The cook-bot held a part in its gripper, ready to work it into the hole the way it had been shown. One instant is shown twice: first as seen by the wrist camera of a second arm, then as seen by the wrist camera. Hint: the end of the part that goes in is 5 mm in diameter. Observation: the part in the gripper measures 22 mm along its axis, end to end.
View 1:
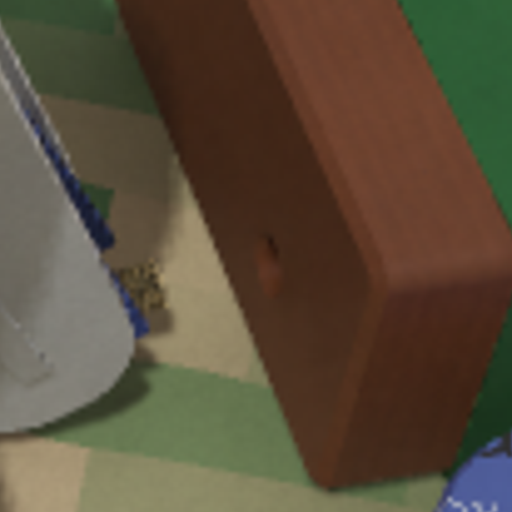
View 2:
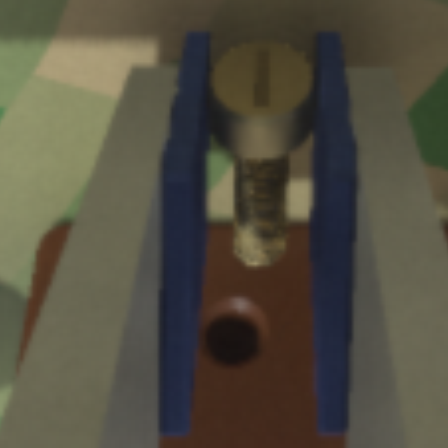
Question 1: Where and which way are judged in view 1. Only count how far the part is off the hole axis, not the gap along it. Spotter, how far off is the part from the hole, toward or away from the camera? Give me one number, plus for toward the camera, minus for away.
-4 mm
